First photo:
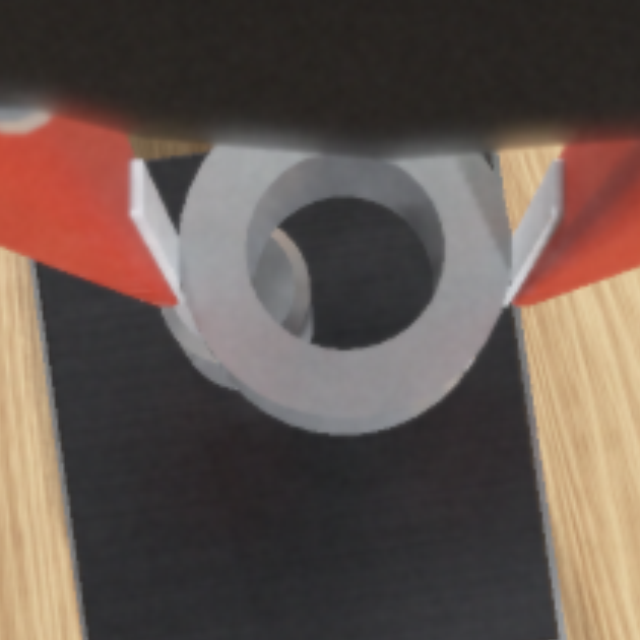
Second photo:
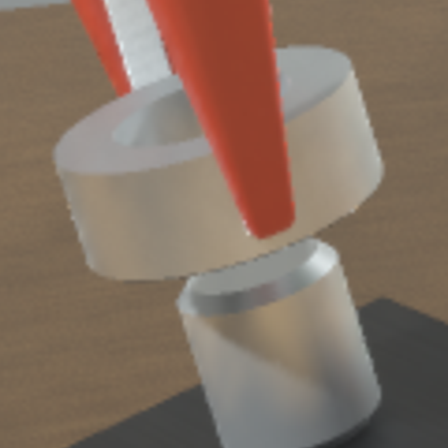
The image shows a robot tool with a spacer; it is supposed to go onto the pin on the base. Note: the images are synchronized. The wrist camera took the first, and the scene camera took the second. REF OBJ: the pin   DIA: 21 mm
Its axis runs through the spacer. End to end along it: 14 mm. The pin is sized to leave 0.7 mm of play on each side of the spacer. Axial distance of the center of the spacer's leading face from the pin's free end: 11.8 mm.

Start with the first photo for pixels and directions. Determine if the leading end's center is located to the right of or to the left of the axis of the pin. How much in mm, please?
right, 14.4 mm

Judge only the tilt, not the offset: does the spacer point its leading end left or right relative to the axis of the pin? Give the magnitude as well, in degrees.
0°

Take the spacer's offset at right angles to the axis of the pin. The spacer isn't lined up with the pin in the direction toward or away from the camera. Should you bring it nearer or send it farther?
Farther

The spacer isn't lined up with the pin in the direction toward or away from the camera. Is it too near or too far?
Too near
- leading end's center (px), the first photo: [344, 285]
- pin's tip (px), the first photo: [232, 285]
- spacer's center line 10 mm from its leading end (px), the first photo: [344, 261]
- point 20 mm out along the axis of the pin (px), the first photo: [215, 237]
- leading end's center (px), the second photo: [235, 214]
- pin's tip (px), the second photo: [252, 264]
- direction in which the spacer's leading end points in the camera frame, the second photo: [0.28, 0.94, 0.17]
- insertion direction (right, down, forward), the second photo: [0.28, 0.94, 0.17]
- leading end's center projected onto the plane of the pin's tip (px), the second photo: [264, 303]
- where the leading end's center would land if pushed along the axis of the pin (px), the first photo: [343, 310]
